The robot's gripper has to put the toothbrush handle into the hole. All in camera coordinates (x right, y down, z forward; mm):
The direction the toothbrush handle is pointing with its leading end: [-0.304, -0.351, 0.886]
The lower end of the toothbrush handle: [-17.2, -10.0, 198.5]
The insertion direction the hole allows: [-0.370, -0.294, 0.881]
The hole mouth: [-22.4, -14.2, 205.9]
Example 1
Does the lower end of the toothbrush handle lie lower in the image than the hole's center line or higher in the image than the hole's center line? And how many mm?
1.7 mm lower

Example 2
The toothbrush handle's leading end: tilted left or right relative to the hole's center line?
Right

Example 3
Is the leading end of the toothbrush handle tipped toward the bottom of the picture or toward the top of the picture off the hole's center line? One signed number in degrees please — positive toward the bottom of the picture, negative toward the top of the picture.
-3.0

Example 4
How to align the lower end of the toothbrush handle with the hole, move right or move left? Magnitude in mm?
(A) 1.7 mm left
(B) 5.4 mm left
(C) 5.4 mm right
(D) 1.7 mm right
A
